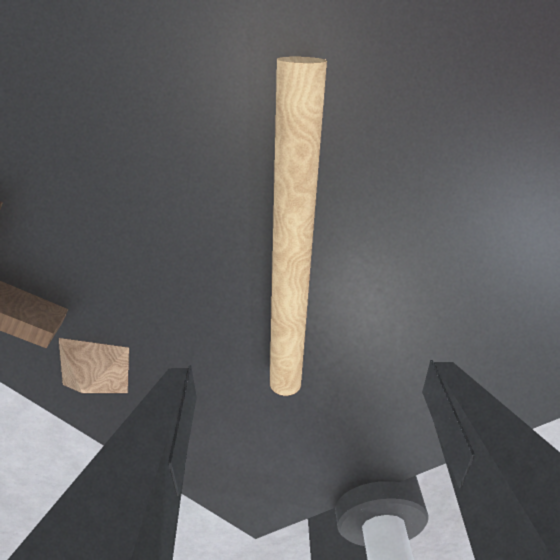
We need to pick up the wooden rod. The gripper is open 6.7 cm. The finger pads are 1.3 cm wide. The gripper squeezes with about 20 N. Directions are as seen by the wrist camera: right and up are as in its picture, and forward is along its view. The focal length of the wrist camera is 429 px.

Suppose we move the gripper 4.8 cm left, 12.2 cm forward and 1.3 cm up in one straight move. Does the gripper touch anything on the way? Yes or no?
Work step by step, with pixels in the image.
Path of the gripper's tip: (310, 378) to (211, 307)
Height above the table: 14.6 cm to 3.7 cm
Nothing is in the way.
Answer: No
